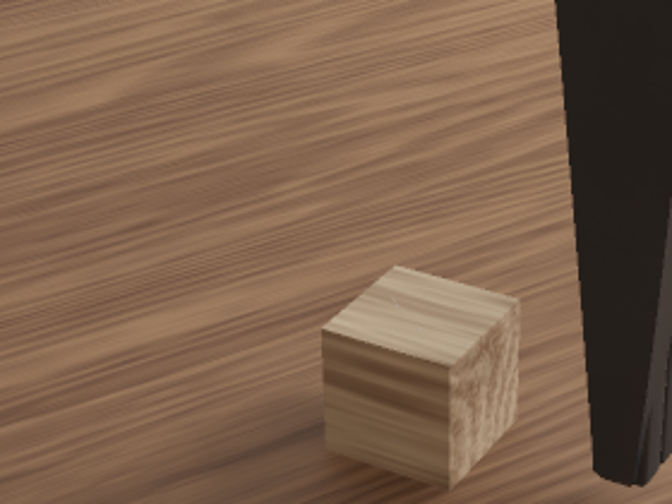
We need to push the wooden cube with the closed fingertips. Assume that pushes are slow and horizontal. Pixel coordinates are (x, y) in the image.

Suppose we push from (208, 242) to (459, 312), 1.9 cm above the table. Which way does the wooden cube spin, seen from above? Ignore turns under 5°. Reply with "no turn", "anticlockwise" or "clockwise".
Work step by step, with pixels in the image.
In the image, it goes mostly right.
The center of mass is at (421, 375). Projected to the push's height, it's at (421, 336).
The push's line passes above the center of mass.
Pushing right, above the center of mass, turns it clockwise.
Answer: clockwise
